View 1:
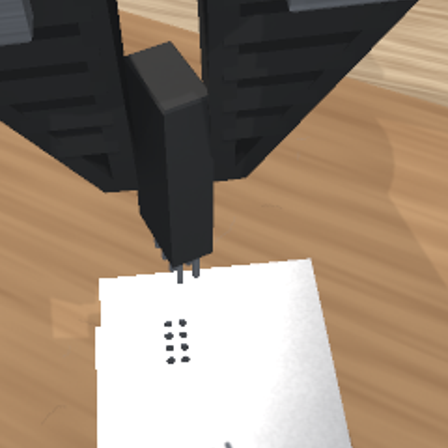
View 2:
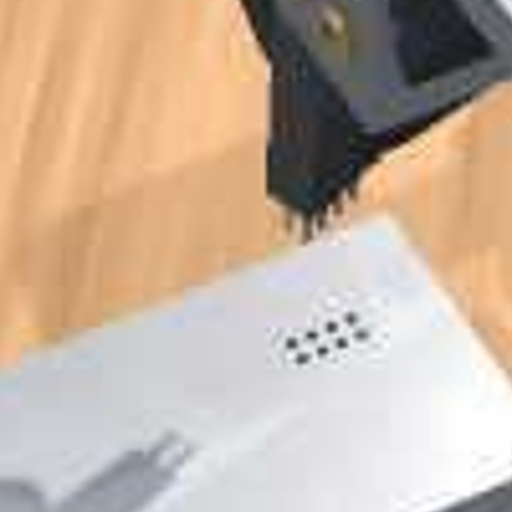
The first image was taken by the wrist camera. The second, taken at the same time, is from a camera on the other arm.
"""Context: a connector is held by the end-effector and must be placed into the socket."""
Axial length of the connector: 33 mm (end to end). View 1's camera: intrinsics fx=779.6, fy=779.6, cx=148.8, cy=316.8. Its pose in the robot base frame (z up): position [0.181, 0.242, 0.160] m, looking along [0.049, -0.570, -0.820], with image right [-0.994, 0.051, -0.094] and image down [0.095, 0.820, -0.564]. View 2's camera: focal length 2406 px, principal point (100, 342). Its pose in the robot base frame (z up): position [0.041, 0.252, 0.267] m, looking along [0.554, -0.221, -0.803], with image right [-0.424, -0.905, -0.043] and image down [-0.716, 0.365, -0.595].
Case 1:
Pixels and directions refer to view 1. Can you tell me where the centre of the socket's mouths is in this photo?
(176, 341)

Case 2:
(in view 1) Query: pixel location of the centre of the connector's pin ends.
(176, 260)

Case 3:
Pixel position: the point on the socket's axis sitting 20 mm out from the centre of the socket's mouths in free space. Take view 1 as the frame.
(168, 271)

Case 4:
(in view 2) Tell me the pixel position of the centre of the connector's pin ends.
(320, 213)

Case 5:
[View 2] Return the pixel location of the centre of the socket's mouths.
(326, 338)

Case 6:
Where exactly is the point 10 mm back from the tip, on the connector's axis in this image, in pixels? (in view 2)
(325, 152)

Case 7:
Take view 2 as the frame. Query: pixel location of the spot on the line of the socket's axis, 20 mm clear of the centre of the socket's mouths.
(332, 228)

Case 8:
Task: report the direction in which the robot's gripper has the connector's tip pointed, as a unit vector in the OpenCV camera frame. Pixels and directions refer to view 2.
[0.03, 0.57, 0.82]

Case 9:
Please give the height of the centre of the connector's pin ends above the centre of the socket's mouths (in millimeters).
26 mm

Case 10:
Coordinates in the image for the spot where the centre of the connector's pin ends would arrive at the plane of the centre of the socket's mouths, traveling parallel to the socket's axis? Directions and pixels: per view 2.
(313, 356)

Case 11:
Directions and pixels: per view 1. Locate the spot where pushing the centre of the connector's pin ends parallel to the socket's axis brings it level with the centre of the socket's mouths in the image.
(186, 352)

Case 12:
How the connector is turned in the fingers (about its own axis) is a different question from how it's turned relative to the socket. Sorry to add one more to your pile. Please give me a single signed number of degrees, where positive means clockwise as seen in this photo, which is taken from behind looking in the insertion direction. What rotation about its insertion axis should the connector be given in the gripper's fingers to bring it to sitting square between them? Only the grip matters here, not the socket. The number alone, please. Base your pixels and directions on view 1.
21

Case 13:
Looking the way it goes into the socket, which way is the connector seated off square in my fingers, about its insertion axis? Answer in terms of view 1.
Counterclockwise

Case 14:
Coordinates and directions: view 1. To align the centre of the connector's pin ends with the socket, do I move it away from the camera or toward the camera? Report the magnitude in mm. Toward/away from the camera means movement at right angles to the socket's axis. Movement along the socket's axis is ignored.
Away, 3 mm

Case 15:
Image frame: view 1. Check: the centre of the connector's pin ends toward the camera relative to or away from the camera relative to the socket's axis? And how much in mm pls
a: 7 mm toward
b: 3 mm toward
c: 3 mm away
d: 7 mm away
b

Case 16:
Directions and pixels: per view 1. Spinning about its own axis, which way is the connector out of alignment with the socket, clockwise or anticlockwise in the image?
It's out anticlockwise.

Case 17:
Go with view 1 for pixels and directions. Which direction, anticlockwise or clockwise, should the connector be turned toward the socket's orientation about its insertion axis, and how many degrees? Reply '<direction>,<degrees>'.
clockwise,21

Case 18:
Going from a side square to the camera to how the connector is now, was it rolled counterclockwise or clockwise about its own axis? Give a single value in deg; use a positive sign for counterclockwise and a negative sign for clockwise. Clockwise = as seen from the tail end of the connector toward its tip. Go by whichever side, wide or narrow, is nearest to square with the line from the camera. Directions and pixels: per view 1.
23

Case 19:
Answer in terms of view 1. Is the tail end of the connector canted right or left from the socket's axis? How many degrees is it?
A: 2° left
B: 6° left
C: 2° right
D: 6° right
C

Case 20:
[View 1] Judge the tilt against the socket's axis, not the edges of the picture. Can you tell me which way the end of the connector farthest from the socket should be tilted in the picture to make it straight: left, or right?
Left

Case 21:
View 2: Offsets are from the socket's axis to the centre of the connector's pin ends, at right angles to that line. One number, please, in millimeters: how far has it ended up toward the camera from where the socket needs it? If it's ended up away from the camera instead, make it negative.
+3 mm
